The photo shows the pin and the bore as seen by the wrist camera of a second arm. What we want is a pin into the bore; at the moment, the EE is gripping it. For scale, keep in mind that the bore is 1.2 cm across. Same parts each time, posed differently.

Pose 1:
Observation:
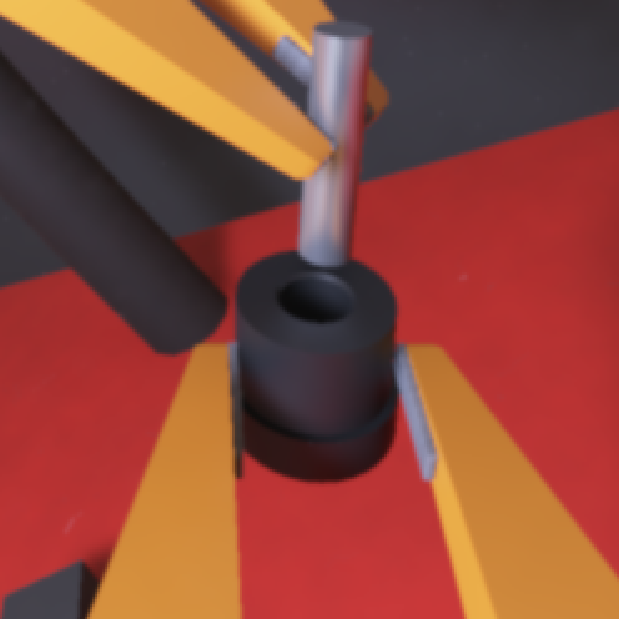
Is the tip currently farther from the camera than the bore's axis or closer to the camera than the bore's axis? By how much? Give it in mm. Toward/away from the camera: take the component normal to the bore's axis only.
9.2 mm farther

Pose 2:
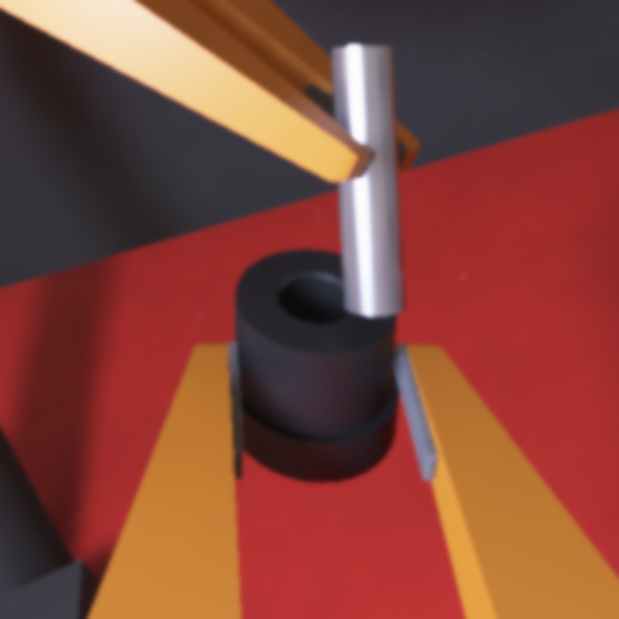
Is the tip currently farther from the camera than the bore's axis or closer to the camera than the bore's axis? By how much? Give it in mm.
5.8 mm closer

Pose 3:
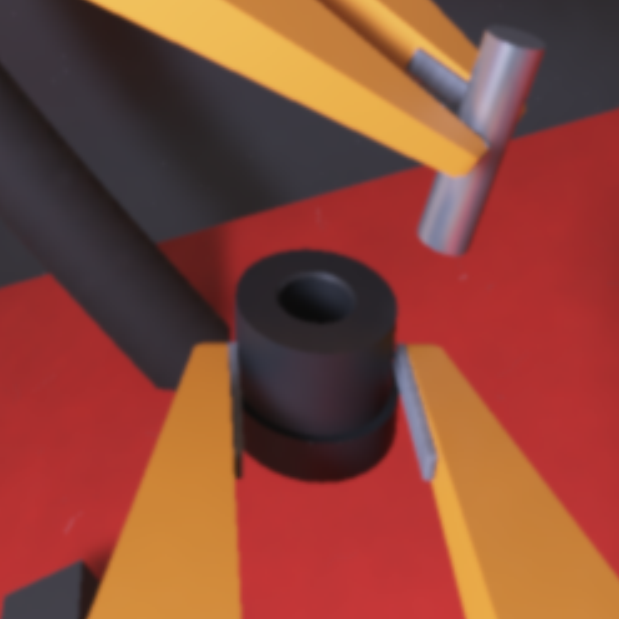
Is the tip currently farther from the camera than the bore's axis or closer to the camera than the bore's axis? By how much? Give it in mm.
20.8 mm farther

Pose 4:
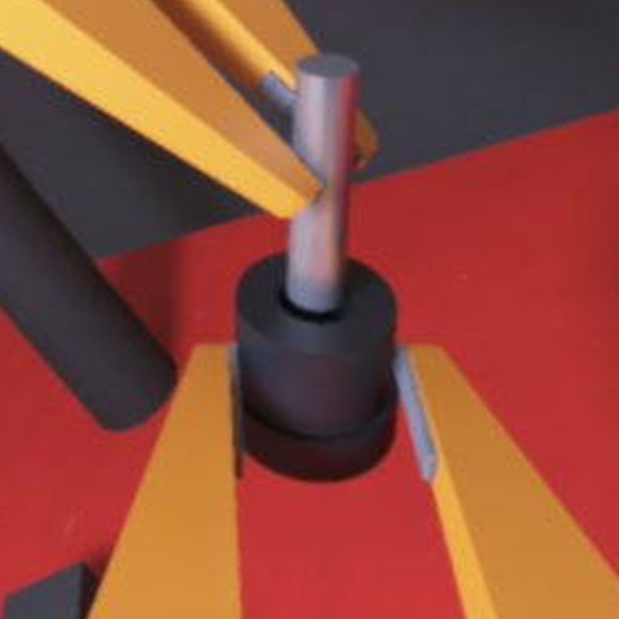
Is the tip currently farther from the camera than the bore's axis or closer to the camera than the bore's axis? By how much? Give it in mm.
0.0 mm

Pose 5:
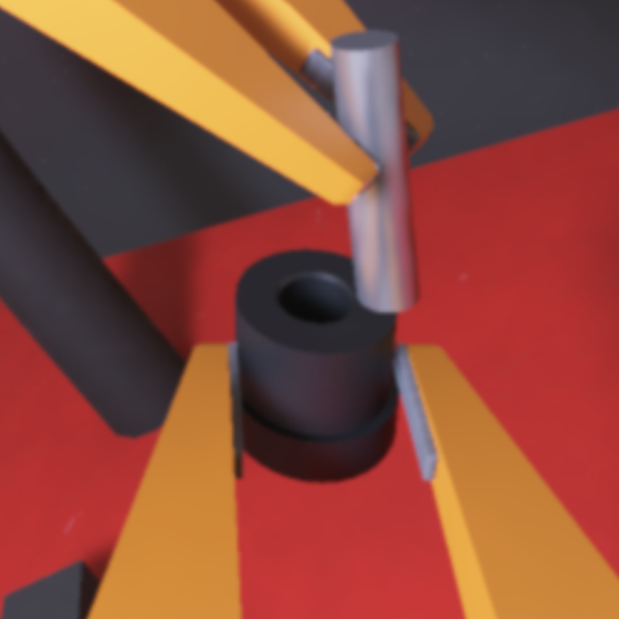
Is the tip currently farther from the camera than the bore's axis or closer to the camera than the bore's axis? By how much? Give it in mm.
7.0 mm closer

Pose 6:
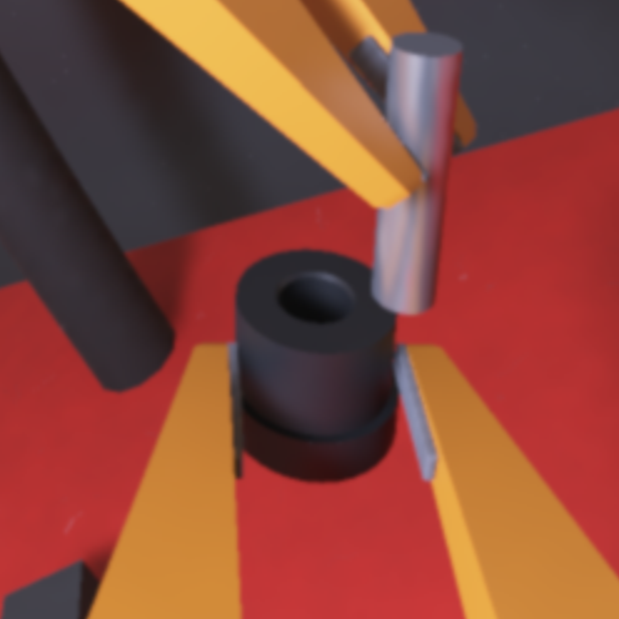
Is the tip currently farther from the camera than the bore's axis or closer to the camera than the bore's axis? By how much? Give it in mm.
6.8 mm closer

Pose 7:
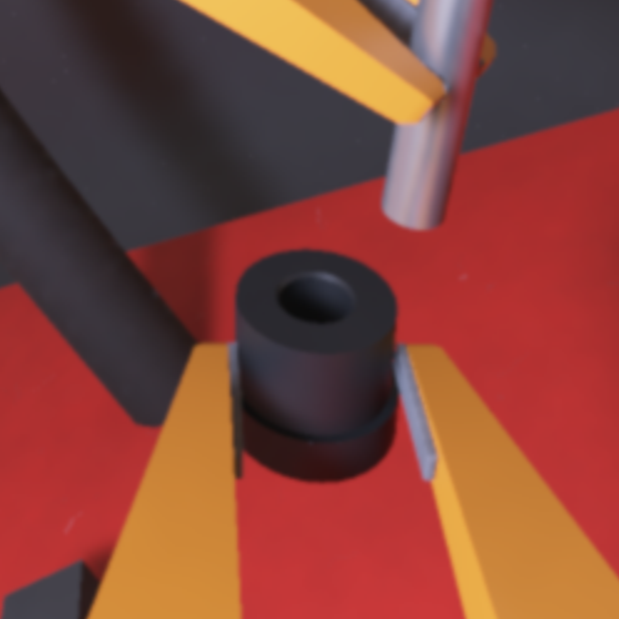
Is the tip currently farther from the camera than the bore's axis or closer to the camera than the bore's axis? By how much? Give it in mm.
2.8 mm closer

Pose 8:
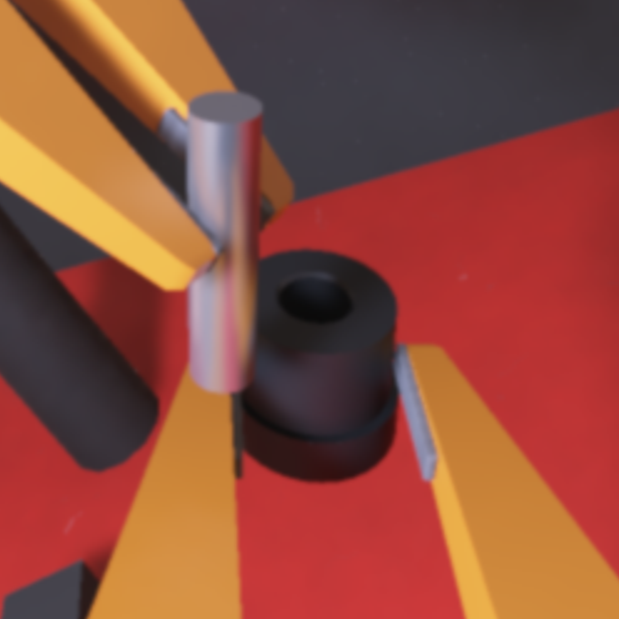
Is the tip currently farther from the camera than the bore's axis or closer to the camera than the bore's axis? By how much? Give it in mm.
22.4 mm closer
